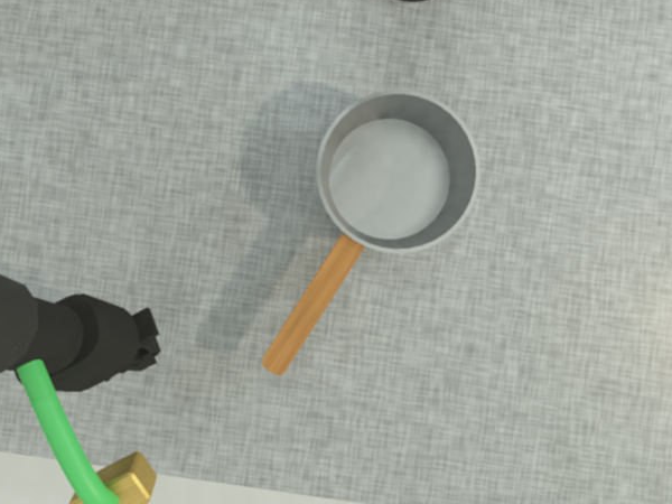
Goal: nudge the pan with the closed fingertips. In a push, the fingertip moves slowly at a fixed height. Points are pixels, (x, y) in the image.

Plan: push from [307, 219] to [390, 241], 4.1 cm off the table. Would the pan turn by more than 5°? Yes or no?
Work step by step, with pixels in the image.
In the image, it goes mostly right.
The center of mass is at [386, 185]. Projected to the push's height, it's at [389, 182].
The push's line passes below the center of mass.
Pushing right, below the center of mass, turns it counterclockwise.
Answer: Yes
